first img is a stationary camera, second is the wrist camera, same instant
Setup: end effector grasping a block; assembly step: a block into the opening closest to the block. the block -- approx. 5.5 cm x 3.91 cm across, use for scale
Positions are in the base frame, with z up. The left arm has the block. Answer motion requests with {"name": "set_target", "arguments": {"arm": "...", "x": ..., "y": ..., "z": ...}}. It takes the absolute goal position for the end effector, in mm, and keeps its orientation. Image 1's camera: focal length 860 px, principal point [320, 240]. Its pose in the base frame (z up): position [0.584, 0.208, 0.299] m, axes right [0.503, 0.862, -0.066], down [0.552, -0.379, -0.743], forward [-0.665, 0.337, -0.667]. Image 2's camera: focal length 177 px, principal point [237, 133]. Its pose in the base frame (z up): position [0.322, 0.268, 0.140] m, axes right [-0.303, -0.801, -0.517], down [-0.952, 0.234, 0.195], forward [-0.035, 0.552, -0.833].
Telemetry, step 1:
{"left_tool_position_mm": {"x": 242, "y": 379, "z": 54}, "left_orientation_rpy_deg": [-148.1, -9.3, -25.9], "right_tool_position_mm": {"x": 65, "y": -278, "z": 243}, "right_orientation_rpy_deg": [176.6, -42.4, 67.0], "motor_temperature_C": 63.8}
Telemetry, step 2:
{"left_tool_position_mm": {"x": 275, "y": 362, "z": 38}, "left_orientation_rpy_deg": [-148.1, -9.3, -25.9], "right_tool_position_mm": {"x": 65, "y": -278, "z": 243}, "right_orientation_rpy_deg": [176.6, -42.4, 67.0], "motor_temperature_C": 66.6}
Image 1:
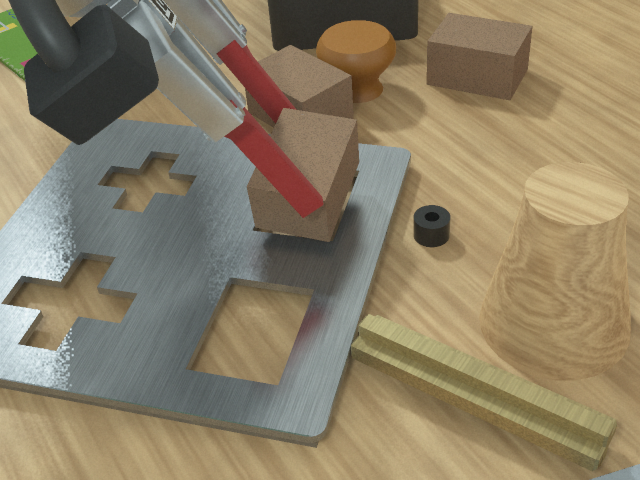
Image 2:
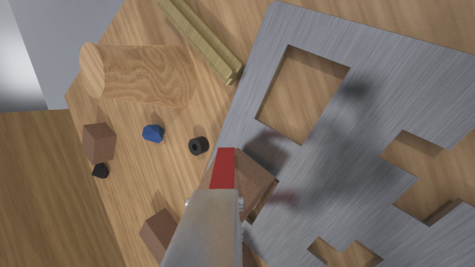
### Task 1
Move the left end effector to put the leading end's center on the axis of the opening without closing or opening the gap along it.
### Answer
{"name": "set_target", "arguments": {"arm": "left", "x": 267, "y": 365, "z": 38}}

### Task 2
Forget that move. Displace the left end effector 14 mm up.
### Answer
{"name": "set_target", "arguments": {"arm": "left", "x": 275, "y": 362, "z": 52}}
